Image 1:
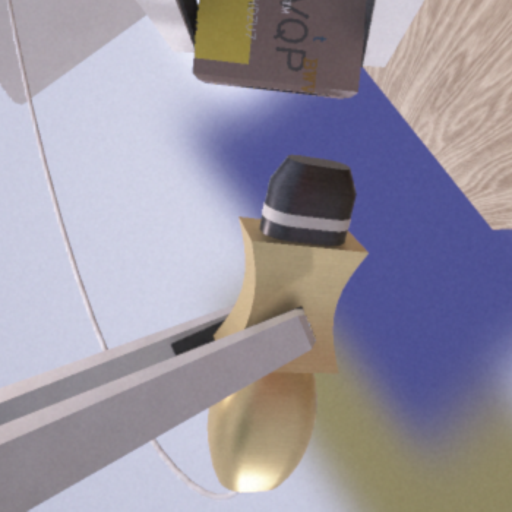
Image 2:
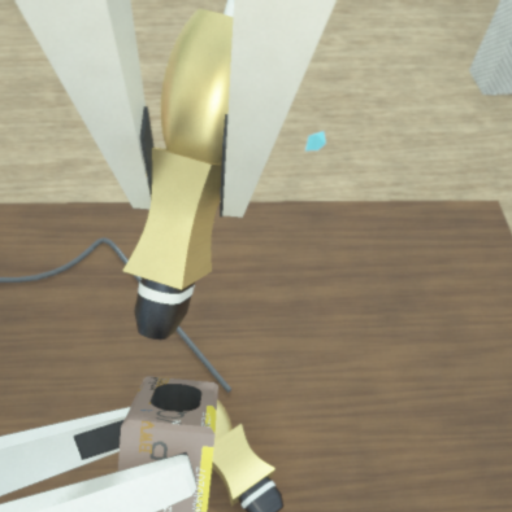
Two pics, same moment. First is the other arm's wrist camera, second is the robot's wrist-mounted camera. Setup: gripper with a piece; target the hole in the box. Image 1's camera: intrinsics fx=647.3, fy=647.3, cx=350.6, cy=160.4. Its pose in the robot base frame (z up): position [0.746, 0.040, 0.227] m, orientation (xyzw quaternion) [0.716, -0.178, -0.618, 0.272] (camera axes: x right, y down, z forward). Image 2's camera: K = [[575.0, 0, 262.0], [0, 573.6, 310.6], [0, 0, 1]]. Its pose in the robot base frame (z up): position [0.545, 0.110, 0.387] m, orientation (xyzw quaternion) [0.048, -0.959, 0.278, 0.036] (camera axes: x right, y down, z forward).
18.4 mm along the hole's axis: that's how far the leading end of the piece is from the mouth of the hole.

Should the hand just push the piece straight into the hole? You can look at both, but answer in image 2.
Not yet. Tilt the piece's tail end 7° left and 7° away from the camera, pivoting on its tip. Turn it 13° counterclockwise, as seen from its tail end. Move the piece 8.3 mm right and 12.3 mm towards the camera. Then guide it straight in.
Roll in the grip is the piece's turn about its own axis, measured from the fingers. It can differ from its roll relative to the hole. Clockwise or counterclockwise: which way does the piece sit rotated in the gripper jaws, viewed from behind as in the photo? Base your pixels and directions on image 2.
Clockwise
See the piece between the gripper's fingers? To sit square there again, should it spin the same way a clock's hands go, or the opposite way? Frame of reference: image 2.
It should spin the opposite way to a clock's hands, by 14°.
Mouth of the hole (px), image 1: (282, 90)
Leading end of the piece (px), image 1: (319, 162)
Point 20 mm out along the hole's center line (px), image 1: (275, 161)
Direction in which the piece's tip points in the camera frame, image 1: [0.23, -0.96, -0.18]
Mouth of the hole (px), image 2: (177, 396)
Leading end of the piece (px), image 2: (157, 330)
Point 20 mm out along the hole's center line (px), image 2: (182, 336)
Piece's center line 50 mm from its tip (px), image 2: (191, 183)
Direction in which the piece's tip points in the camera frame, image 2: [-0.26, 0.93, 0.27]
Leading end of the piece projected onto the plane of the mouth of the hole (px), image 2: (152, 382)
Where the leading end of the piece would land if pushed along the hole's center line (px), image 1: (326, 94)
